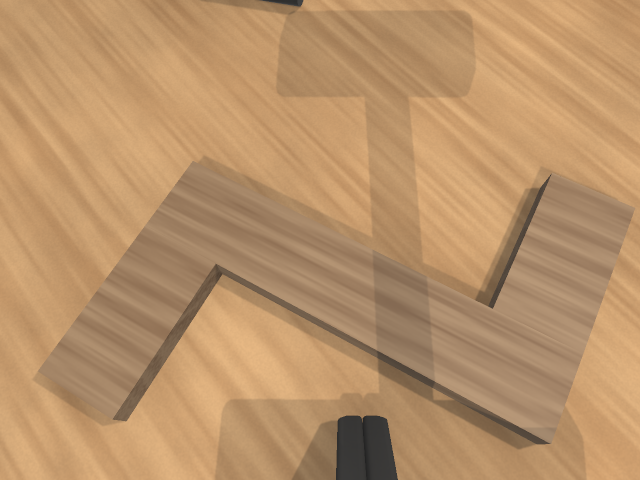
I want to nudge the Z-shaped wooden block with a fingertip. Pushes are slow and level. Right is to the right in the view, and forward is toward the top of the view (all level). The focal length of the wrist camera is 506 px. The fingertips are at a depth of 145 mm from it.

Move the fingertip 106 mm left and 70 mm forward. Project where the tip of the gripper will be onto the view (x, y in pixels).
(45, 209)

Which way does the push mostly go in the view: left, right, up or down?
left

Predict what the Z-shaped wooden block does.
It slides, and turns clockwise by about 20° (seen from above).

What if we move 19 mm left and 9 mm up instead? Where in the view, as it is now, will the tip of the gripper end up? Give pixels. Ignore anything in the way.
(294, 424)
